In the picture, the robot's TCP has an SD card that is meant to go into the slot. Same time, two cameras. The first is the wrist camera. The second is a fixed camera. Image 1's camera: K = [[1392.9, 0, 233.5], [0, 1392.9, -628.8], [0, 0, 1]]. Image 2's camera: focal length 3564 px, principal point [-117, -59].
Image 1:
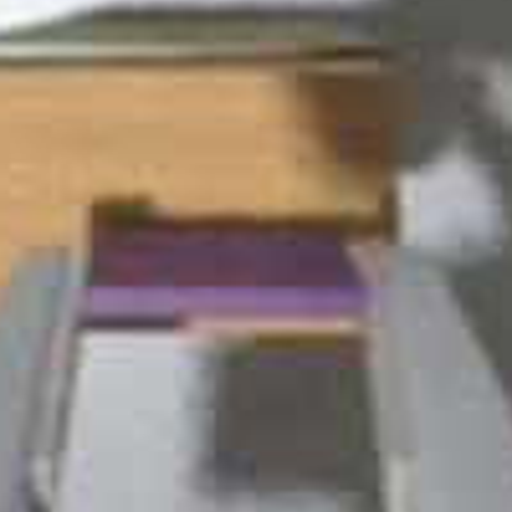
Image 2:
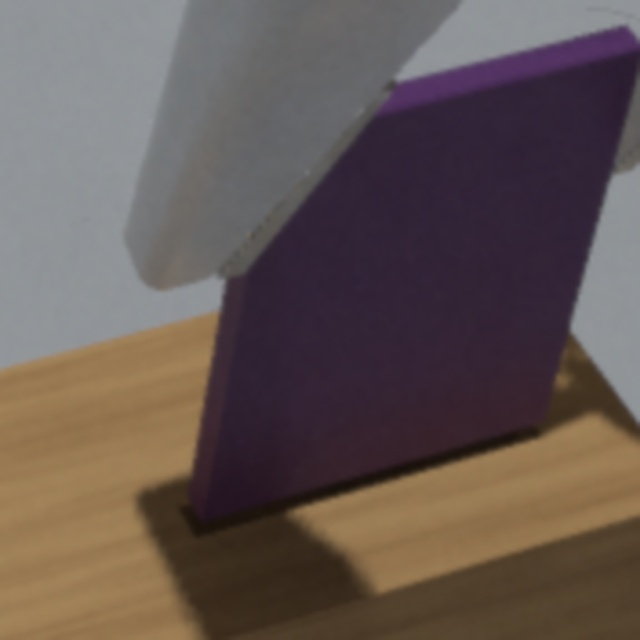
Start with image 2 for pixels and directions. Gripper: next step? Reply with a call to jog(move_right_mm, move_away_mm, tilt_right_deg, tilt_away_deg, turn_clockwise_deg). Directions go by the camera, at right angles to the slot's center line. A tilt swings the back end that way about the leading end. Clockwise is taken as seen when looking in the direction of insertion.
jog(-0.1, 0.2, 0, 0, 0)
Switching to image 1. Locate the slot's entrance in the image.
[224, 233]
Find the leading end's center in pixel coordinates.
[224, 238]
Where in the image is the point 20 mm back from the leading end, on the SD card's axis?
[223, 274]
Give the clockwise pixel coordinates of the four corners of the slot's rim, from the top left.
[109, 219], [340, 219], [341, 248], [108, 248]
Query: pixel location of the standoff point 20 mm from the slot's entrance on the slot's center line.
[223, 269]
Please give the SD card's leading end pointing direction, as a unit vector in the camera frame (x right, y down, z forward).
[0.00, 0.40, 0.92]
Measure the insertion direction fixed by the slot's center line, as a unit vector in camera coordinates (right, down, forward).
[0.00, 0.40, 0.92]
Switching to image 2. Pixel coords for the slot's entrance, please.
[362, 471]
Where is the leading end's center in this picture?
[367, 460]
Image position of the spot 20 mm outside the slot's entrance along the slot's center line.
[414, 244]
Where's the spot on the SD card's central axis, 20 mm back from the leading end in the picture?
[419, 231]
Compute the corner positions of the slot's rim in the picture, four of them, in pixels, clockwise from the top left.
[177, 507], [522, 408], [543, 437], [195, 538]
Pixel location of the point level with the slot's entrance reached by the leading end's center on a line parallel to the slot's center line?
[364, 474]
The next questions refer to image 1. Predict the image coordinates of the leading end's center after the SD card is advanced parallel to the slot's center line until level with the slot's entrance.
[224, 236]
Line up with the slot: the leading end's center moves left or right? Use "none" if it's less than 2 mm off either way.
none
